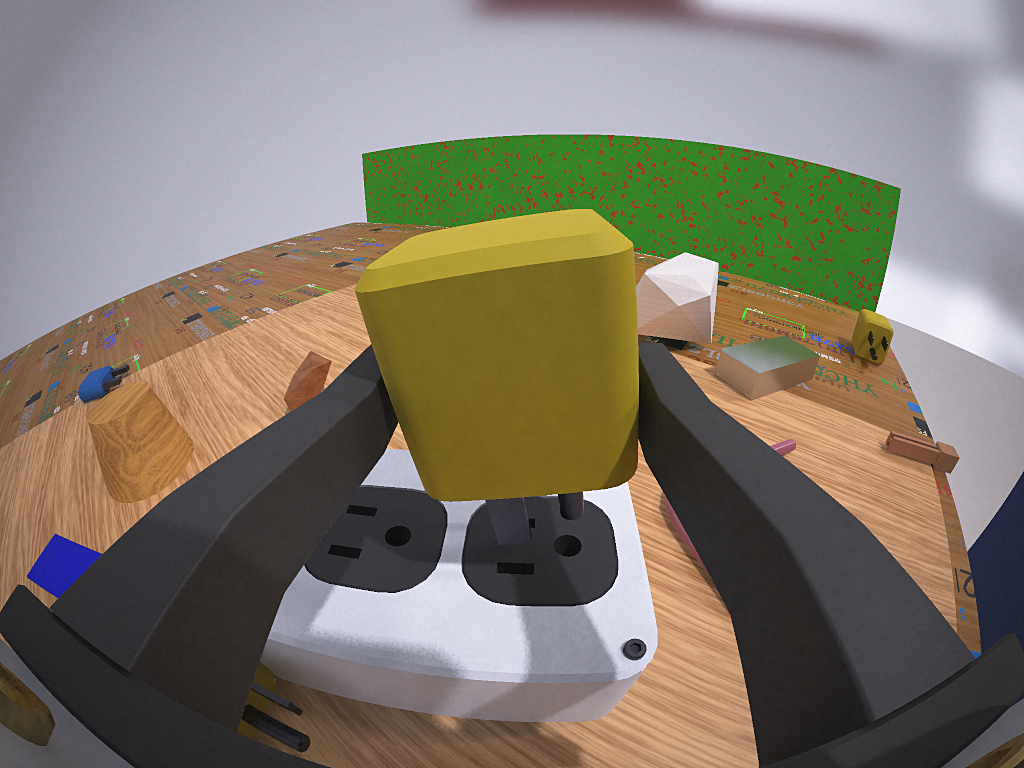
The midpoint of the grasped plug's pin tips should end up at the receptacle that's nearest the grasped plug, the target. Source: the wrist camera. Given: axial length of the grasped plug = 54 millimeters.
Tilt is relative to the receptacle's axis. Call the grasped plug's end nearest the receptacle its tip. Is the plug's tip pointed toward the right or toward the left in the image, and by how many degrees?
Toward the right, 9°
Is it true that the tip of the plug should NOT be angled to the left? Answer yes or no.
no
